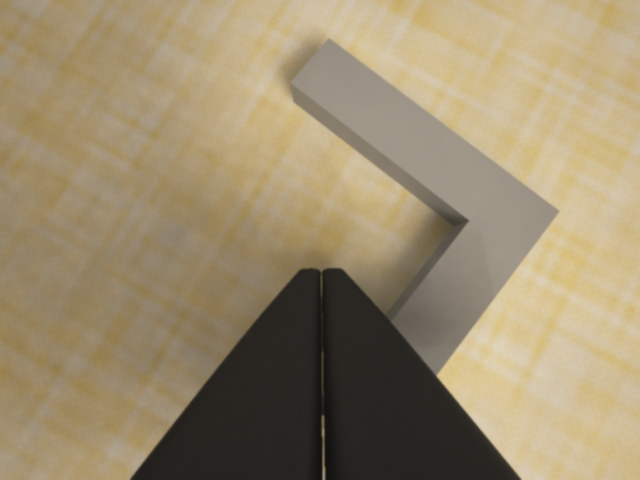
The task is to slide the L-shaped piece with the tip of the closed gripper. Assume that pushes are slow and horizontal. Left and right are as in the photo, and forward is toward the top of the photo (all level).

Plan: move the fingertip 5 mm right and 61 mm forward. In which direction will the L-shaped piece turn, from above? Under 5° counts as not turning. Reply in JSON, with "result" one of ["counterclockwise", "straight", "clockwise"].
{"result": "clockwise"}

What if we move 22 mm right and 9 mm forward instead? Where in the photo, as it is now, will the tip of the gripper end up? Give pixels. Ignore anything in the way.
(403, 247)
